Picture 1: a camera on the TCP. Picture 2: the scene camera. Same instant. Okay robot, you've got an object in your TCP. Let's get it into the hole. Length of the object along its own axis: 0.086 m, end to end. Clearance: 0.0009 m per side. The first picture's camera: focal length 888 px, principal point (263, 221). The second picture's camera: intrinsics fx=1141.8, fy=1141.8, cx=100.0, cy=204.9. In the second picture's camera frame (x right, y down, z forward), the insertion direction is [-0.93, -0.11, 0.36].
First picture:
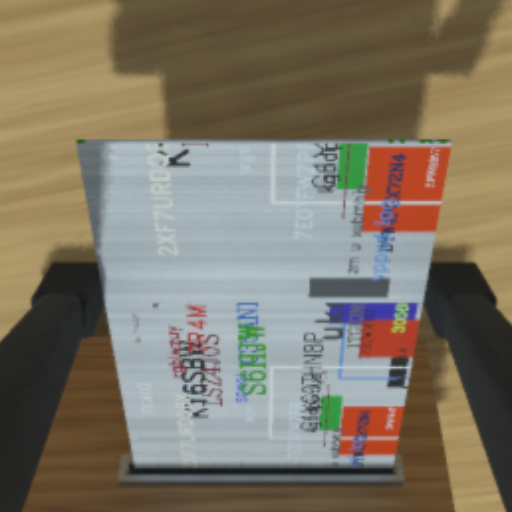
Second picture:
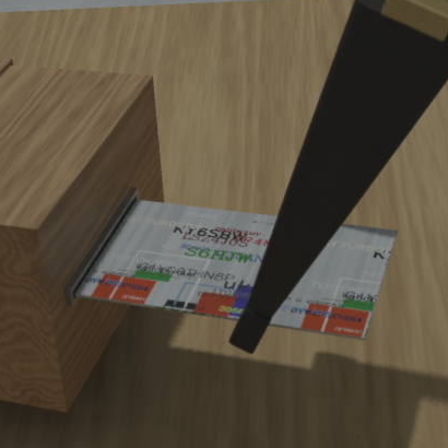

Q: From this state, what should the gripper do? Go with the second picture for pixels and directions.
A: It's lined up and straight, so guide it straight in.
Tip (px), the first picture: (263, 466)
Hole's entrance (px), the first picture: (261, 467)
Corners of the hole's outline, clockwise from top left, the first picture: (129, 462), (393, 462), (394, 473), (127, 473)
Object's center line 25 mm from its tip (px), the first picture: (263, 395)
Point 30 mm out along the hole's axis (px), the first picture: (260, 380)
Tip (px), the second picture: (107, 245)
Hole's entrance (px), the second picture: (107, 243)
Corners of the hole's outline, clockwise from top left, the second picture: (136, 194), (137, 201), (74, 298), (73, 291)
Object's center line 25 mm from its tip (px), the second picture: (182, 255)
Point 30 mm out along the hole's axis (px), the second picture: (197, 255)
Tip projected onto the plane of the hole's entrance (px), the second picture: (106, 245)
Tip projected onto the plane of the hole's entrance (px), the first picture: (263, 467)

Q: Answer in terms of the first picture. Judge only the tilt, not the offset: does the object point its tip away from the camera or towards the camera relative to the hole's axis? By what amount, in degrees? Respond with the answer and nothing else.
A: 0 degrees
